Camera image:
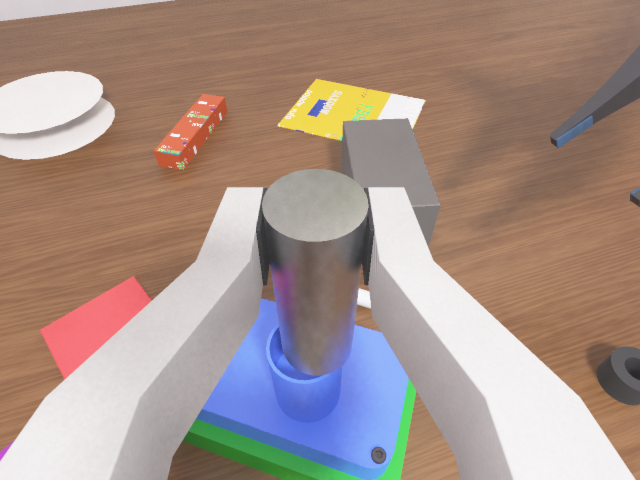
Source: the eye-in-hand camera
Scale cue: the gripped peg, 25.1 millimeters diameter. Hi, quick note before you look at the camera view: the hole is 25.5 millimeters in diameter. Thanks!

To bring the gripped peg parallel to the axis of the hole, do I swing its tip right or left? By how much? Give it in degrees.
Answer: 0 degrees
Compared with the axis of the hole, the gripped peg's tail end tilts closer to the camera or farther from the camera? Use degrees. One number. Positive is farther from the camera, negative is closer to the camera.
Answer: 0
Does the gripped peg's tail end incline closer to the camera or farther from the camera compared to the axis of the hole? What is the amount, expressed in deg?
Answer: 0 degrees
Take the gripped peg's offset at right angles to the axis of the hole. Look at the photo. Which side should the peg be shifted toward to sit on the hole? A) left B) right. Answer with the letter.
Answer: A
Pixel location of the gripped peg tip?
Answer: [317, 341]
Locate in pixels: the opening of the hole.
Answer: [304, 346]
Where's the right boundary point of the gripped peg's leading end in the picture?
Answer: [352, 339]
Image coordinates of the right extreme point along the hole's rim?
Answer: [339, 344]
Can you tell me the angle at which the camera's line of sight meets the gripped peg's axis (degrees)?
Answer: 28
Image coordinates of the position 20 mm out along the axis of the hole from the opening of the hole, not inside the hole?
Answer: [302, 317]
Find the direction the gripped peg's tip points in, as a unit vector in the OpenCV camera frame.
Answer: [0.00, 0.67, 0.74]
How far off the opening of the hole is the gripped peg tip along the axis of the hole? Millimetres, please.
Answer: 3.0 mm
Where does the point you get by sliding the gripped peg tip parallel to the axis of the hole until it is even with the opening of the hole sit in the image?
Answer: [317, 345]
